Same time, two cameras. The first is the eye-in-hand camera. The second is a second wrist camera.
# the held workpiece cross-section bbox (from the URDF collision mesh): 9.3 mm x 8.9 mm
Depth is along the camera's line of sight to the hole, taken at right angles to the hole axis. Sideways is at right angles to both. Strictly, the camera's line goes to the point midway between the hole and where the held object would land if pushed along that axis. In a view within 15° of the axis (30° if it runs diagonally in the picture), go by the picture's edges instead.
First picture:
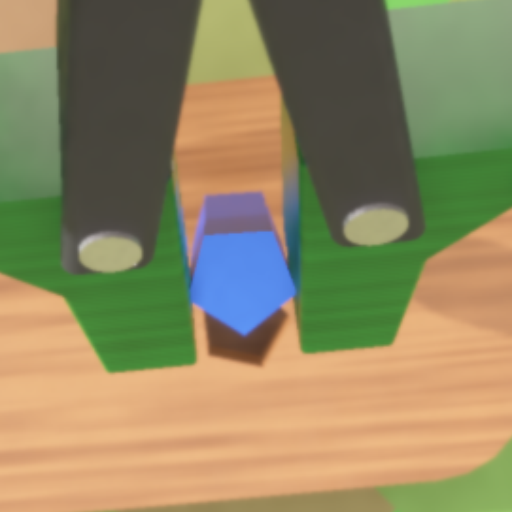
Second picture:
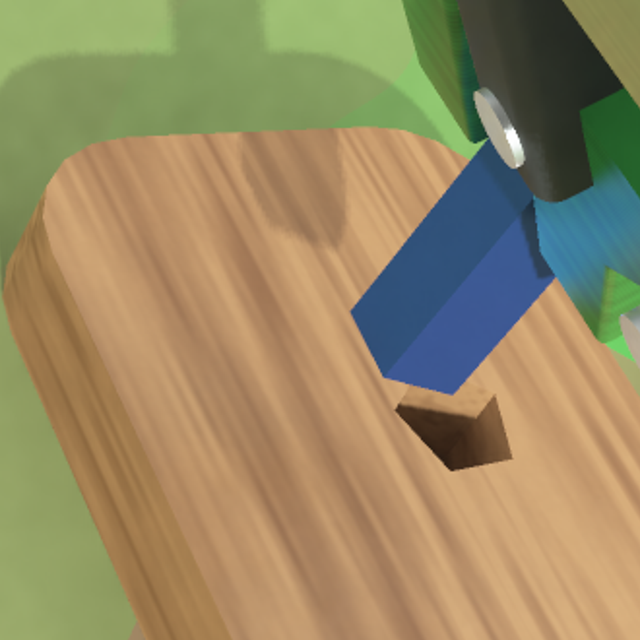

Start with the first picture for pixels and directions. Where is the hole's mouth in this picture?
[244, 324]
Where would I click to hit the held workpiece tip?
[235, 231]
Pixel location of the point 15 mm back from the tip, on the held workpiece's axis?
[238, 255]
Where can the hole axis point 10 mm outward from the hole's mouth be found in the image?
[246, 336]
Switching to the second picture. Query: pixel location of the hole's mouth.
[455, 419]
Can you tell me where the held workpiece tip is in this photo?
[408, 343]
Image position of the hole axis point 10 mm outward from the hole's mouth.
[516, 340]
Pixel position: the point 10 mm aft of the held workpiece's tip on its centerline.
[484, 252]
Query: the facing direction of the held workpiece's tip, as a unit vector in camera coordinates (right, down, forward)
[-0.53, 0.68, 0.51]
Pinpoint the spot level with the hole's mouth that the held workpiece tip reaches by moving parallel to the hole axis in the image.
[340, 439]
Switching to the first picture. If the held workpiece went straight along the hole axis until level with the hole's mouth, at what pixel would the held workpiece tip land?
[234, 224]
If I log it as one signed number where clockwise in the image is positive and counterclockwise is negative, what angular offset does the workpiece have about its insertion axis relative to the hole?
20°
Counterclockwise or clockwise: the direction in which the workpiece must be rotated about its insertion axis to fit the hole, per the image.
counterclockwise
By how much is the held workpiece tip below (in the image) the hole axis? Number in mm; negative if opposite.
-11.2
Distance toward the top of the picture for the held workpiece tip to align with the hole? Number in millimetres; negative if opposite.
-11.2
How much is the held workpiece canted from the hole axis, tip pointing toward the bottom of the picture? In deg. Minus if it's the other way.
-5
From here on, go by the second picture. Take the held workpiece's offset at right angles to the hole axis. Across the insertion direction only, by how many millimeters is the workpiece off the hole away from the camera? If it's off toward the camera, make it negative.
-9.5 mm
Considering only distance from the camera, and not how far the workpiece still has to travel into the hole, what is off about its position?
It is too close to the camera
